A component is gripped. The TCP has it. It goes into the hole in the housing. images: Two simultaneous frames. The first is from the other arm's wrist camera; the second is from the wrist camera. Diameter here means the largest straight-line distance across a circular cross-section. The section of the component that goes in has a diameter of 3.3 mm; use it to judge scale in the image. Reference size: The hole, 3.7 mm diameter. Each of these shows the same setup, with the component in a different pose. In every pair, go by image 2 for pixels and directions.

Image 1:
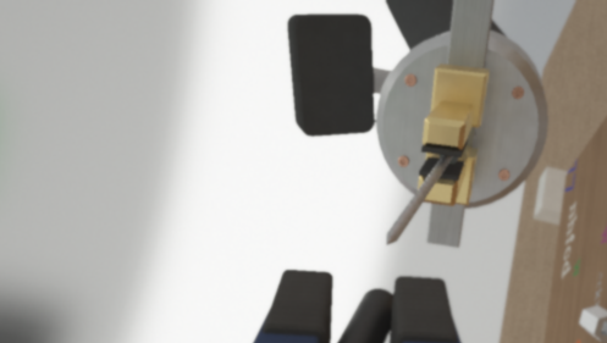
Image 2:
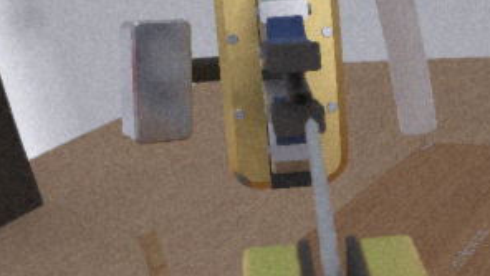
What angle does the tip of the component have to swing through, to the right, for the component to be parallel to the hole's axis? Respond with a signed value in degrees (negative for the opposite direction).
-3.4
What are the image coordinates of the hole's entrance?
[301, 101]
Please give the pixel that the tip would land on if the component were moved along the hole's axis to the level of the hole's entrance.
[300, 85]
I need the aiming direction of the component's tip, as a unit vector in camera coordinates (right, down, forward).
[0.04, -0.53, 0.84]
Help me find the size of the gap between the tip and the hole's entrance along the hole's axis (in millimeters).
29

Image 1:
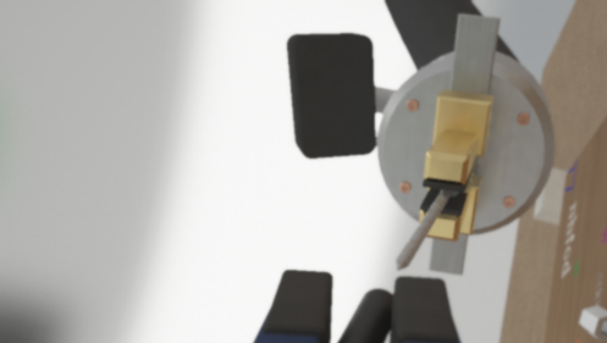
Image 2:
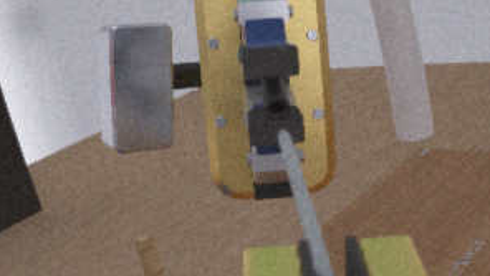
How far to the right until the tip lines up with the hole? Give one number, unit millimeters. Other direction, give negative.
0
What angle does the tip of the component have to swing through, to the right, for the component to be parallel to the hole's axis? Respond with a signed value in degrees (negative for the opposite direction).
2.6
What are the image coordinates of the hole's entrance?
[277, 108]
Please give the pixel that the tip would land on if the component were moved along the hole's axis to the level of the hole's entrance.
[278, 109]
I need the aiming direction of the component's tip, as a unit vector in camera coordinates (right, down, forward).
[-0.05, -0.49, 0.87]
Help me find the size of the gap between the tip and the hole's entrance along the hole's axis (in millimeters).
17

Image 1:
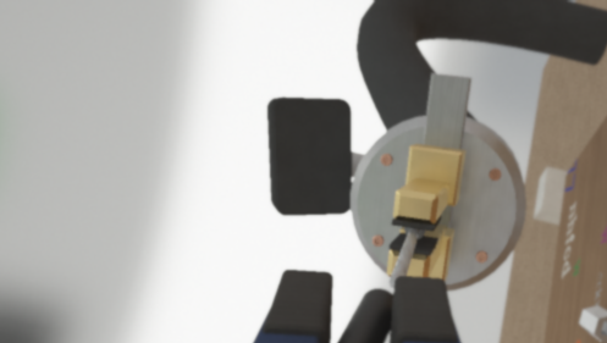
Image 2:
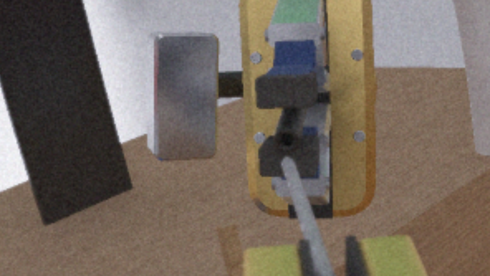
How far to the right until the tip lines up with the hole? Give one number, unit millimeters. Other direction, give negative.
-1
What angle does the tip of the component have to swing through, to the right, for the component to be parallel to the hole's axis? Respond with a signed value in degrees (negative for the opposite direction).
9.9
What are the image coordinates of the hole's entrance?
[286, 141]
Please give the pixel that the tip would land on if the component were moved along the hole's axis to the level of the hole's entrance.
[289, 144]
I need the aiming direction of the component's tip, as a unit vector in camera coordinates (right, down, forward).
[-0.03, -0.38, 0.92]
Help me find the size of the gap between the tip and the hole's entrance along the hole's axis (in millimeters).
9

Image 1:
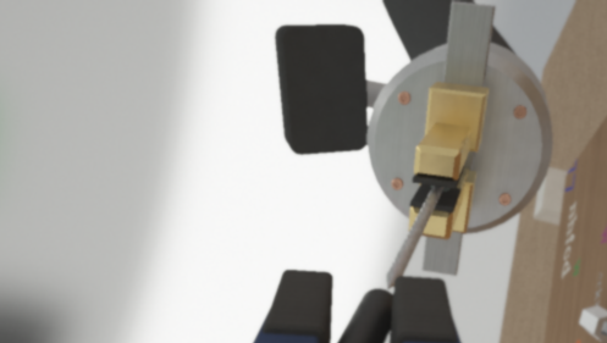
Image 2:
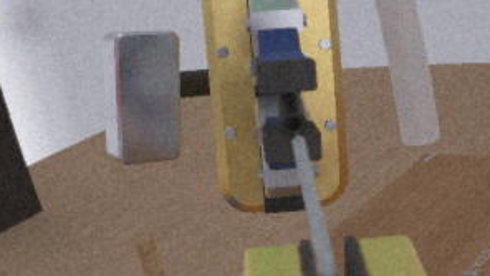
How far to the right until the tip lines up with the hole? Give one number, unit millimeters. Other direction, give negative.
0
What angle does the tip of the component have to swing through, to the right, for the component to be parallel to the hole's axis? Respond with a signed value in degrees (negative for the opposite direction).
0.0
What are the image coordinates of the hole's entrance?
[294, 125]
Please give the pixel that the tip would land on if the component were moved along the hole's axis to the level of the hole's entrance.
[294, 125]
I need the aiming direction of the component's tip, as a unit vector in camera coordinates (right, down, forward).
[0.00, -0.47, 0.88]
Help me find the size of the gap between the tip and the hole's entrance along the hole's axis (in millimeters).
7
